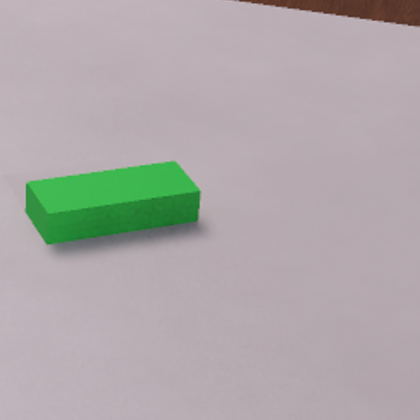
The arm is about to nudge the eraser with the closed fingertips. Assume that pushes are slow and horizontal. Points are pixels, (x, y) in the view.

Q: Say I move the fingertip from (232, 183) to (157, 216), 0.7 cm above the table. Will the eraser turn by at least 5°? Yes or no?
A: Yes

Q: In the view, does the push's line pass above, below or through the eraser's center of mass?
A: Below it

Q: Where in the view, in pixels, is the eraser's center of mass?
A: (112, 201)

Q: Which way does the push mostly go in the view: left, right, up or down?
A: left
